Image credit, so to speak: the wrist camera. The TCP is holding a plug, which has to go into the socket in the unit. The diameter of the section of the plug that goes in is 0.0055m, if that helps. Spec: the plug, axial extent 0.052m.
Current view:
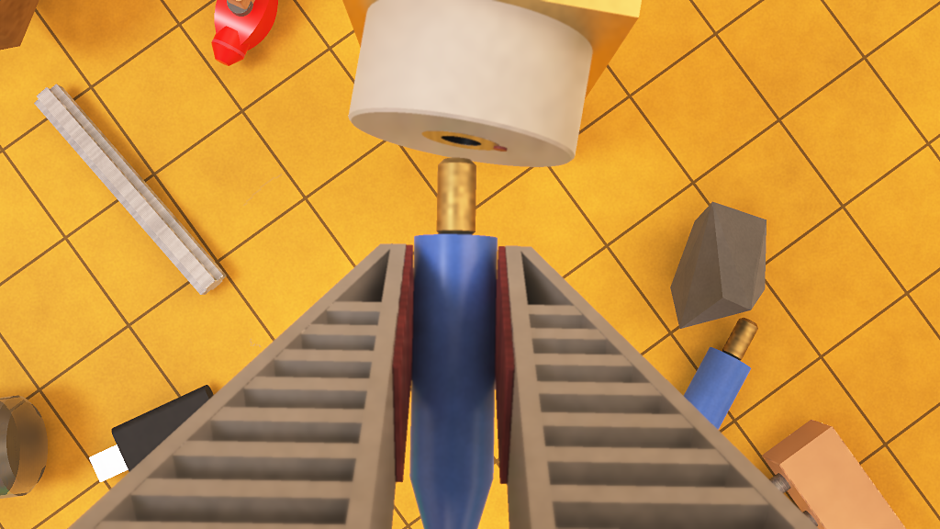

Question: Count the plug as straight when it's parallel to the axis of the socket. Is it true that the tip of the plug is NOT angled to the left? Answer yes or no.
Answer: no
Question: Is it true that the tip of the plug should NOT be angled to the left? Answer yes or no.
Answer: yes
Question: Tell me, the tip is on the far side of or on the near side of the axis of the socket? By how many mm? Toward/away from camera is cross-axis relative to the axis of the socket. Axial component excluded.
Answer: near side, 3.4 mm
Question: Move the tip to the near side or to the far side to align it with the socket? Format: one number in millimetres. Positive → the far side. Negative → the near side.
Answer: +3.4
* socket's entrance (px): [461, 140]
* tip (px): [457, 159]
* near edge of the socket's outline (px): [461, 136]
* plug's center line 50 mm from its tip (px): [450, 515]
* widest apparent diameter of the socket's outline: 41 px
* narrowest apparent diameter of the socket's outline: 7 px
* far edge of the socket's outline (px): [460, 144]
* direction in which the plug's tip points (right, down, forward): [0.02, -1.00, 0.03]
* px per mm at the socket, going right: 6.9
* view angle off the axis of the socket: 80.0°
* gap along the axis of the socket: 3.4 mm
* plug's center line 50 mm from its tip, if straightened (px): [396, 510]
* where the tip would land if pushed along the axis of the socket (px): [461, 136]
